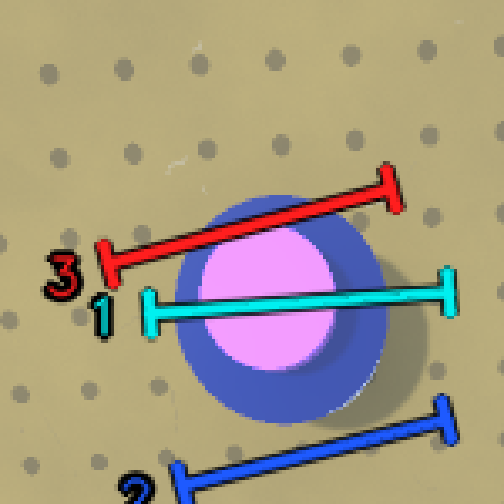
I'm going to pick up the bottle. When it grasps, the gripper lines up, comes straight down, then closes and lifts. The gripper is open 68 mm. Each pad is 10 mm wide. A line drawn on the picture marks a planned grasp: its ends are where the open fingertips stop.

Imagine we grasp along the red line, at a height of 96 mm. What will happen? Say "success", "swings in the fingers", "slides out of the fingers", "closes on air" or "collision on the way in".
slides out of the fingers
